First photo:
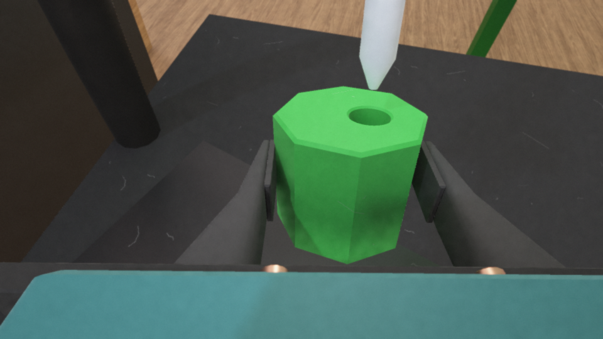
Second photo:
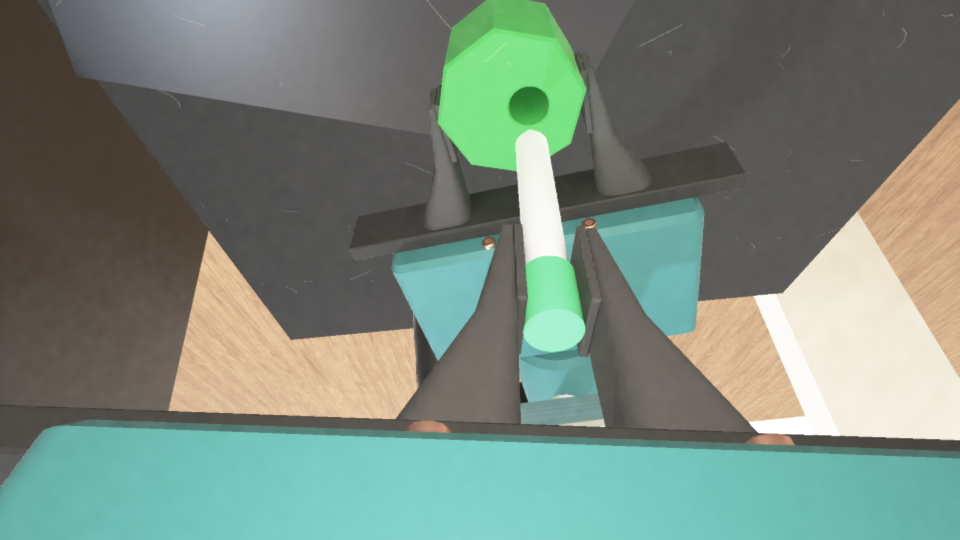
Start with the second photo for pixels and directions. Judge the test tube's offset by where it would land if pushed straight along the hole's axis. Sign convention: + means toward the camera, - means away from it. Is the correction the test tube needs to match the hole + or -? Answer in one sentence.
The correction is +.
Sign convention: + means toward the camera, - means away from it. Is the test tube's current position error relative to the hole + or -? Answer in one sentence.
The error is -.
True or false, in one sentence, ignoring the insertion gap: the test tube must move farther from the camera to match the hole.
False, it must not move farther from the camera.
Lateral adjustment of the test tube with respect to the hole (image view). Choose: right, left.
Right
